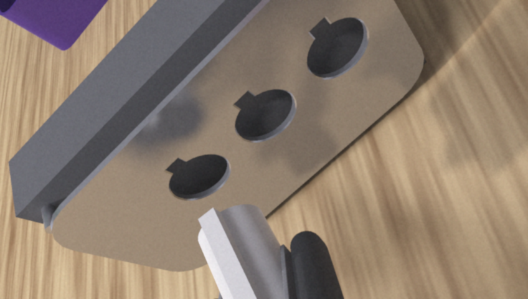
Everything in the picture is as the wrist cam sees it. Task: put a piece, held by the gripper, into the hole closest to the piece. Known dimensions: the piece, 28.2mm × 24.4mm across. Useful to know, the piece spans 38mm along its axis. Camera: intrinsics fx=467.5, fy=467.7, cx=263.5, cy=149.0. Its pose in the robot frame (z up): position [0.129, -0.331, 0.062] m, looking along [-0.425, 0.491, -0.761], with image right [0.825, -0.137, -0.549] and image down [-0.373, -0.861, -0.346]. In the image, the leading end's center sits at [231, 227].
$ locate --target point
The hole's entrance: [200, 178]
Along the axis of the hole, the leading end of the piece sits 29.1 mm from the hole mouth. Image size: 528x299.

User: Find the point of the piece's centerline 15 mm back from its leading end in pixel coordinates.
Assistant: [248, 262]
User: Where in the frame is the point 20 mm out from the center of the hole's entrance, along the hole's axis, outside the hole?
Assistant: [219, 216]
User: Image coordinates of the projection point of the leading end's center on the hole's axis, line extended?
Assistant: [228, 235]
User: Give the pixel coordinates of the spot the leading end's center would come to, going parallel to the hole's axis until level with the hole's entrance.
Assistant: [202, 170]
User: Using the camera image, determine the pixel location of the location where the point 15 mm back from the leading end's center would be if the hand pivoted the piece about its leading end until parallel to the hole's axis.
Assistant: [248, 262]
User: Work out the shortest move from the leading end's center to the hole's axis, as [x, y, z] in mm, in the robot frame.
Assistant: [-3.4, -1.3, -2.7]
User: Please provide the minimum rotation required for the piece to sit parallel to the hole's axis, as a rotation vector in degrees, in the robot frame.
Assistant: [0, 0, 0]
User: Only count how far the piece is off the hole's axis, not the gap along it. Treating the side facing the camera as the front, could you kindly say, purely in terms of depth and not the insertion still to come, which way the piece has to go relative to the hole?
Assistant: Toward the back
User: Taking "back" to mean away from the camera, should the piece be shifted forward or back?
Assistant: back
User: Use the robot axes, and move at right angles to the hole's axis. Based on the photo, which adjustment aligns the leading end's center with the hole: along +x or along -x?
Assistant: -x
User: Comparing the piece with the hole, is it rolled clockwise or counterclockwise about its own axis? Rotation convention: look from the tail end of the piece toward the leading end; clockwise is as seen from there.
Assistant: clockwise
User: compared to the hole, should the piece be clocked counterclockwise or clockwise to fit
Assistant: counterclockwise
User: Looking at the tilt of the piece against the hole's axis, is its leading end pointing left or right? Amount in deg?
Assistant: 0°
